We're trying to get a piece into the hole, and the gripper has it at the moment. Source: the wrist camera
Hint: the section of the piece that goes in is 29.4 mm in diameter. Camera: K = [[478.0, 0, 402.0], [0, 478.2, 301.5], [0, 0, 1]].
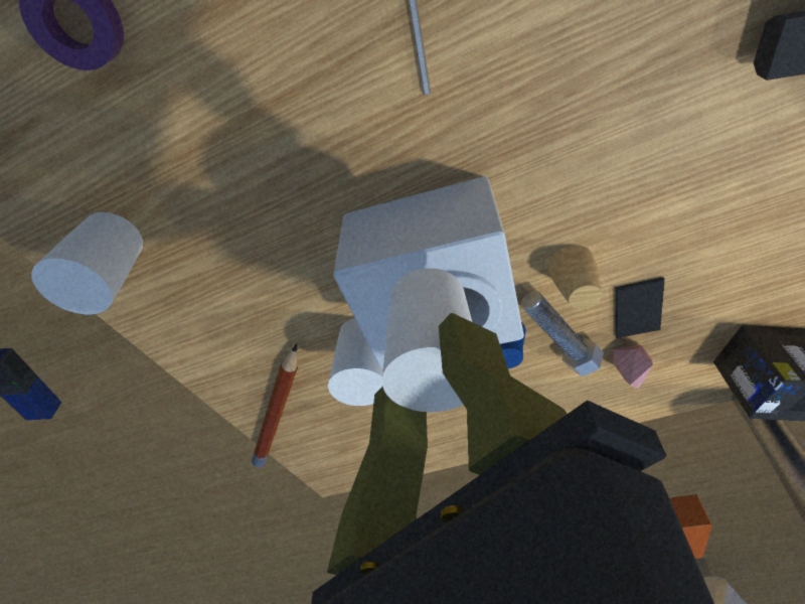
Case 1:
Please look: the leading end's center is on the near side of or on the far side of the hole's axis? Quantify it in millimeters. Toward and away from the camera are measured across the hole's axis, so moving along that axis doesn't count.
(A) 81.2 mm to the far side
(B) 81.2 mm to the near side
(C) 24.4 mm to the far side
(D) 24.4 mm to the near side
D
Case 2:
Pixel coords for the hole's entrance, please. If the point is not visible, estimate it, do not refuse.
[454, 313]
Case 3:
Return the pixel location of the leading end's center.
[427, 296]
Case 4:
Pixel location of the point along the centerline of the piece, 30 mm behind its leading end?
[431, 358]
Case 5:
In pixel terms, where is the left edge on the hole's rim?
[419, 316]
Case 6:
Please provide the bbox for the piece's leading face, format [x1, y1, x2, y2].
[391, 268, 464, 322]
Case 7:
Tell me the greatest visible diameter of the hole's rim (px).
71 px
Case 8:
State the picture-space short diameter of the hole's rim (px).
51 px
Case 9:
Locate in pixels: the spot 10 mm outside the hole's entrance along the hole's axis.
[456, 330]
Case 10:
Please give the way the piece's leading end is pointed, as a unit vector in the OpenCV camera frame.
[0.00, -0.67, 0.75]
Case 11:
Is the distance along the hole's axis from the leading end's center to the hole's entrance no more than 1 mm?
No
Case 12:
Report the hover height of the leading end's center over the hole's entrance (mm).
15.5 mm
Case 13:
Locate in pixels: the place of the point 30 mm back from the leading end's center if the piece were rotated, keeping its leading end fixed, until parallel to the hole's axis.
[431, 358]
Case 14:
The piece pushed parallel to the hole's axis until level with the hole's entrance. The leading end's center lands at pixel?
[426, 270]
